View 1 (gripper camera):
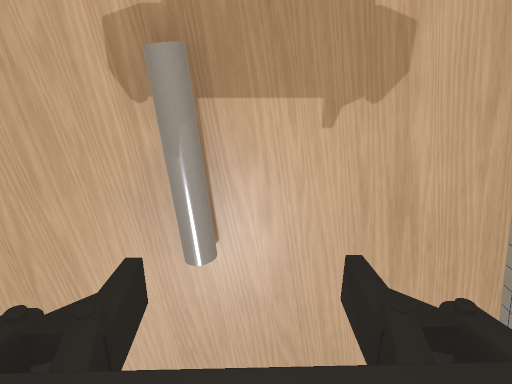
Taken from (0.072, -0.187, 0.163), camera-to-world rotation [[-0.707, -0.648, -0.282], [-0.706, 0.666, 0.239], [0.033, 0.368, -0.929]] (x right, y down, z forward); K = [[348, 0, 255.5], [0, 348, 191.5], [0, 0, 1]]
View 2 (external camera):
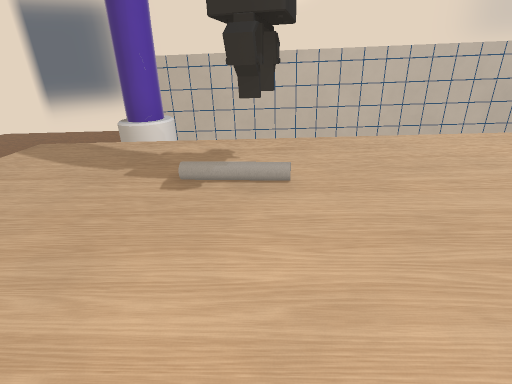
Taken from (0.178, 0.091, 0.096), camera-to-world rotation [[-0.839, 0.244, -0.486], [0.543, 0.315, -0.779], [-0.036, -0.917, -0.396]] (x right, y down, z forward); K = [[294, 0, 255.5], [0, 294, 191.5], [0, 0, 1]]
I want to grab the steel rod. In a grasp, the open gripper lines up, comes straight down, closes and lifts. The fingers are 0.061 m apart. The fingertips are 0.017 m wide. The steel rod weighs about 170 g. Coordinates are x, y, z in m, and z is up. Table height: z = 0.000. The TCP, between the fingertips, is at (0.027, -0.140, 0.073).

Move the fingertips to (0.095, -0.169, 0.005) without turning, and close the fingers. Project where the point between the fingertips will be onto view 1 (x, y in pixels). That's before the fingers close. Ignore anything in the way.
(174, 44)

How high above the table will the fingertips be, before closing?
0.005 m

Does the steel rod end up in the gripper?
Yes.

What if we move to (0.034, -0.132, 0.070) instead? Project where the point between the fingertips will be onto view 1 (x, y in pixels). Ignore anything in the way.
(209, 275)

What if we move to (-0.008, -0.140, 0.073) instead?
(317, 338)

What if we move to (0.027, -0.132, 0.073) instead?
(225, 296)
